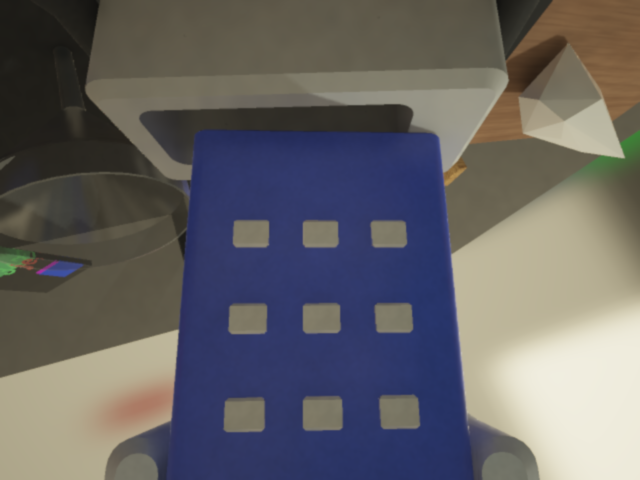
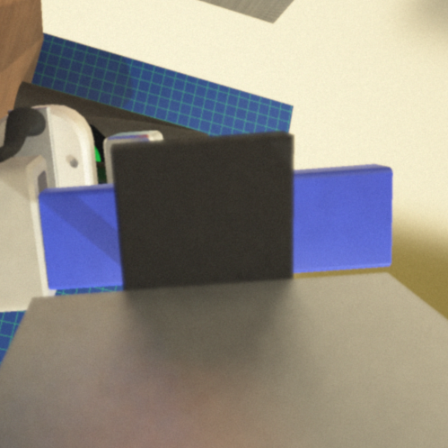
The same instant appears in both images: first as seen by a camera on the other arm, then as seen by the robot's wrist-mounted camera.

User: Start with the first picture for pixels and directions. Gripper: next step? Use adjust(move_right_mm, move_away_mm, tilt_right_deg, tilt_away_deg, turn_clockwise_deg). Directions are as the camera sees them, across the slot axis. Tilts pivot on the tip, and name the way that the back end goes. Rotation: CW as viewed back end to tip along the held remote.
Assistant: adjust(-6.2, -4.9, 0, 0, -4)
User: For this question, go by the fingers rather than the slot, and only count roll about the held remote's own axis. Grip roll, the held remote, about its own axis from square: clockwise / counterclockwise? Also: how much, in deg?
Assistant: 4.4° clockwise
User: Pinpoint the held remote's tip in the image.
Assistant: (317, 154)
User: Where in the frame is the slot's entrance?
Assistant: (280, 138)
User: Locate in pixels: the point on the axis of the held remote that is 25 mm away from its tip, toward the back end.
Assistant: (318, 296)
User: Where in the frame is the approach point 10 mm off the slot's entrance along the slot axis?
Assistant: (279, 195)
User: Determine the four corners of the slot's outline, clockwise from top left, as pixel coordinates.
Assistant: (131, 111), (417, 103), (398, 160), (176, 165)
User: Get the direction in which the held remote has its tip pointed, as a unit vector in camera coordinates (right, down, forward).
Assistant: [-0.01, -0.96, 0.27]
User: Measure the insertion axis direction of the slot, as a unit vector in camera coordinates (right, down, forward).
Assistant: [-0.01, -0.96, 0.27]
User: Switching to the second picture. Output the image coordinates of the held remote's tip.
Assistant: (47, 238)
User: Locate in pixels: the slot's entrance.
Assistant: (47, 221)
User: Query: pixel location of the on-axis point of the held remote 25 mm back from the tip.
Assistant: (108, 234)
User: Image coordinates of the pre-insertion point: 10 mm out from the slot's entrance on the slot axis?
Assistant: (71, 219)
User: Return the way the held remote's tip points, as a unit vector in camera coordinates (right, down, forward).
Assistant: [-1.00, 0.07, 0.02]
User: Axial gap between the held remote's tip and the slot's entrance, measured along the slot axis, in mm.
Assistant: 0 mm
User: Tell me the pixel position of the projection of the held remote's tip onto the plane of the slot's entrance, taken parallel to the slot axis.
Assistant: (46, 238)
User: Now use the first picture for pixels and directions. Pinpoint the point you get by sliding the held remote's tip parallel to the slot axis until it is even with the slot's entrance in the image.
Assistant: (317, 153)
